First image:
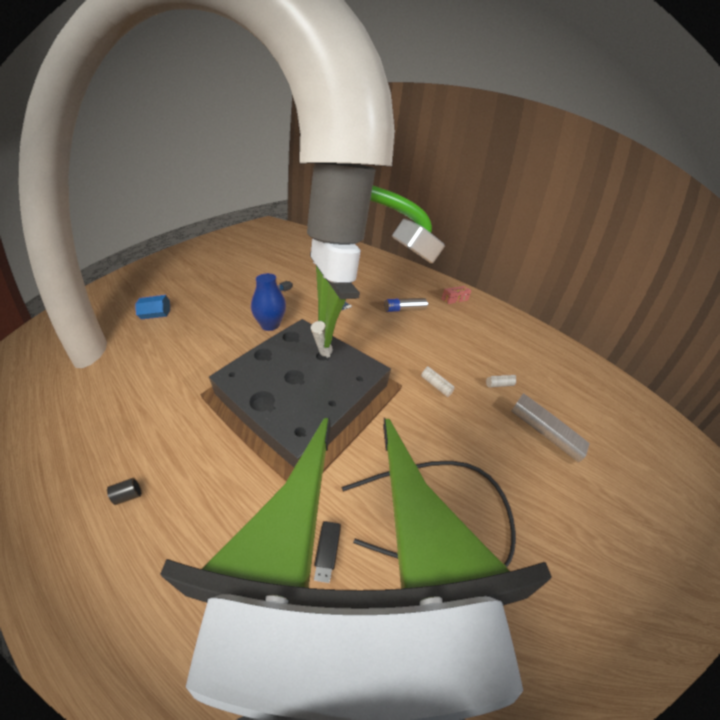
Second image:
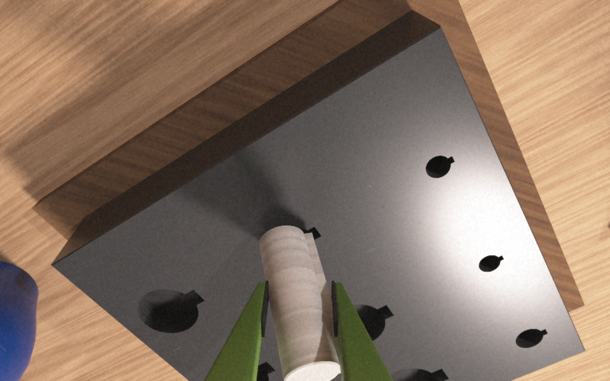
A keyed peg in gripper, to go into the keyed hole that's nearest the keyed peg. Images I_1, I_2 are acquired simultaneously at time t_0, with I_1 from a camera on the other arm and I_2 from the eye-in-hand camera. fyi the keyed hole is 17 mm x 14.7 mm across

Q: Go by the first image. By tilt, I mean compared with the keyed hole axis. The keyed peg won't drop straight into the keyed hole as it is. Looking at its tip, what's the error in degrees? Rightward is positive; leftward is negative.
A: +12.2°
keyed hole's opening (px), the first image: (322, 356)
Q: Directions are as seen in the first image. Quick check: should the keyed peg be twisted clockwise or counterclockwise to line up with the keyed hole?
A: counterclockwise
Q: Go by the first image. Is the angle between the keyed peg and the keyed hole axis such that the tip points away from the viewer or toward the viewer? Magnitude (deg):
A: 14.3° away
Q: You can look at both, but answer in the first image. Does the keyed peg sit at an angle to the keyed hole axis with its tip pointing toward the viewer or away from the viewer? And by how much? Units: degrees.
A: 14.3° away
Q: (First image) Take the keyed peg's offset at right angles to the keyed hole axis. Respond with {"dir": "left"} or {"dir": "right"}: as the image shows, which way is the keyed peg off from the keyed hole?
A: {"dir": "right"}
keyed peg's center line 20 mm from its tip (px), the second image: (294, 296)
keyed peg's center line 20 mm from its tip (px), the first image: (322, 340)
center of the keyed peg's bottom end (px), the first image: (326, 350)
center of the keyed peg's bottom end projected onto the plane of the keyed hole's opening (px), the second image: (281, 232)
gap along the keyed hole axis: 4 mm
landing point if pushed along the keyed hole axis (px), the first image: (326, 353)
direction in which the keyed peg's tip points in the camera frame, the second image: [-0.21, -0.70, 0.68]
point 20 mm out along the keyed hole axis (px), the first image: (322, 341)
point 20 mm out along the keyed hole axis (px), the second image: (293, 288)
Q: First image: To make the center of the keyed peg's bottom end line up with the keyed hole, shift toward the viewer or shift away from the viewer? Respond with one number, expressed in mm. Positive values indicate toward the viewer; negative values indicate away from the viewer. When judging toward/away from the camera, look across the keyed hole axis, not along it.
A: +4
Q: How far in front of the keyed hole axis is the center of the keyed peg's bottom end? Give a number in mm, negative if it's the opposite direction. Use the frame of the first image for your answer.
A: -4
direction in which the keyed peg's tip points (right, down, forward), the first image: [0.10, 0.54, 0.84]
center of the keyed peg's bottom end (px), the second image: (281, 239)
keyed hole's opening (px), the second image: (292, 245)
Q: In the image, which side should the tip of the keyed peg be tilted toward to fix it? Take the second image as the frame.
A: Right
